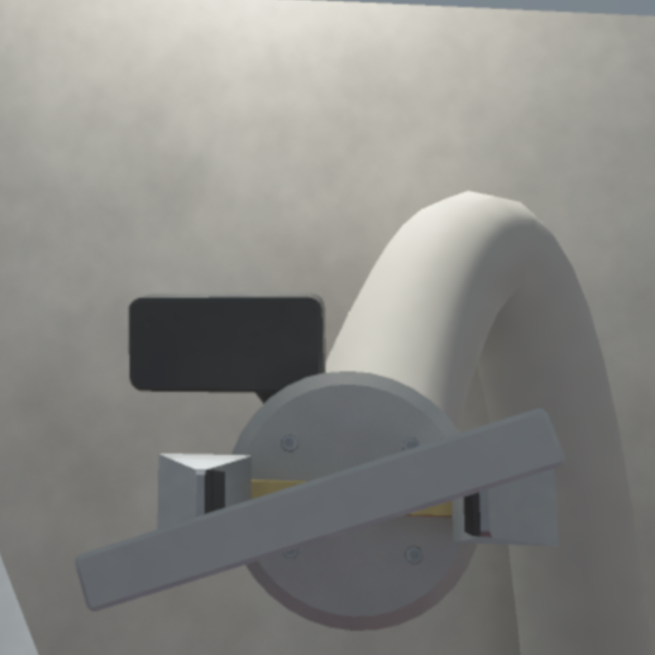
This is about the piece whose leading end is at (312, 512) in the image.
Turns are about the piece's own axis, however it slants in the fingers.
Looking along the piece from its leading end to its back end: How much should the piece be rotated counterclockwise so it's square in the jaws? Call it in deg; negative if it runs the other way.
-18.8
